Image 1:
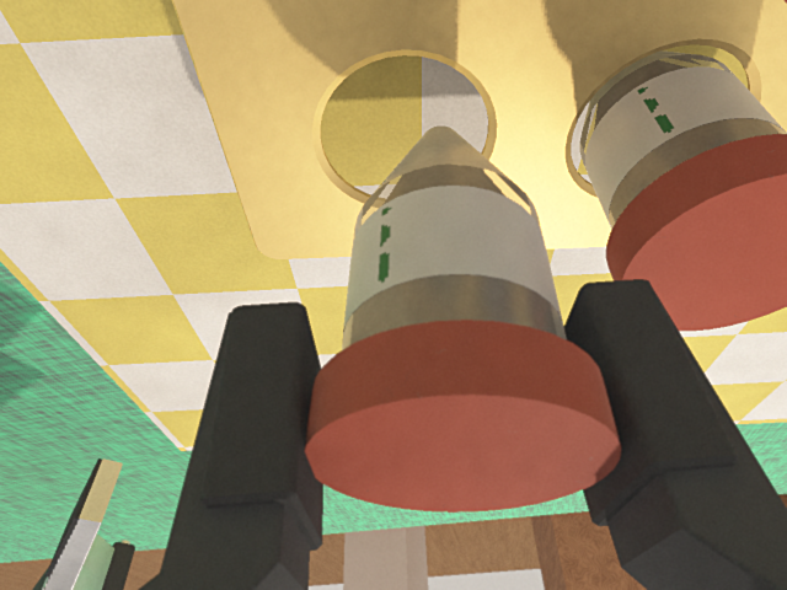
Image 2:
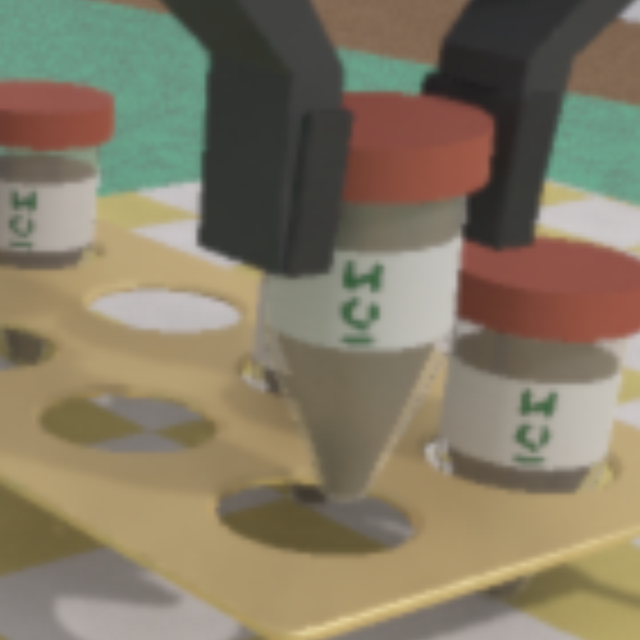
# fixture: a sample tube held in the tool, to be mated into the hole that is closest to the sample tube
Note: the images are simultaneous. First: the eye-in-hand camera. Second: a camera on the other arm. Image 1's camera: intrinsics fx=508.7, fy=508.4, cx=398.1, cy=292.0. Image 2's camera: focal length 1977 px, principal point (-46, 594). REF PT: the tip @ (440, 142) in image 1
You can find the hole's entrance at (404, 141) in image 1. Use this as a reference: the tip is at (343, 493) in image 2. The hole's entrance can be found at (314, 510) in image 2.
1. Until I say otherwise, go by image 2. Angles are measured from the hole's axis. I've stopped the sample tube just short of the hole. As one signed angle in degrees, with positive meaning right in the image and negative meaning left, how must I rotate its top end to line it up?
2°
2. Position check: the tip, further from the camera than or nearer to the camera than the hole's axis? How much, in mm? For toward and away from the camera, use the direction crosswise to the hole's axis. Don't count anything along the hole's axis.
4.6 mm further
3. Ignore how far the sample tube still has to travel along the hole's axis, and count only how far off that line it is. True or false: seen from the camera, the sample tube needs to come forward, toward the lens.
True
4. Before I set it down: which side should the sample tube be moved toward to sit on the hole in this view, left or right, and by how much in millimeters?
Left, 3.8 millimeters
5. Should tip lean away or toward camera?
toward
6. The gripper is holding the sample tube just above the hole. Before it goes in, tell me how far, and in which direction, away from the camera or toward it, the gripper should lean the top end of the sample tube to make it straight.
2 degrees, away from the camera
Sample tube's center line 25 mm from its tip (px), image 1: (446, 249)
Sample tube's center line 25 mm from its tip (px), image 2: (357, 332)
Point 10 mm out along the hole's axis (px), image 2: (322, 446)
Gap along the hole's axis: 1.3 mm
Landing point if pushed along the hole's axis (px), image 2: (342, 501)
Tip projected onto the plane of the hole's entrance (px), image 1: (439, 137)
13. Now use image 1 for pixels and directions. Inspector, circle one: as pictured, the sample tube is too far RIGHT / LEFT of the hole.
Right
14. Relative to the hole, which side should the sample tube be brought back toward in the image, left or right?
Left
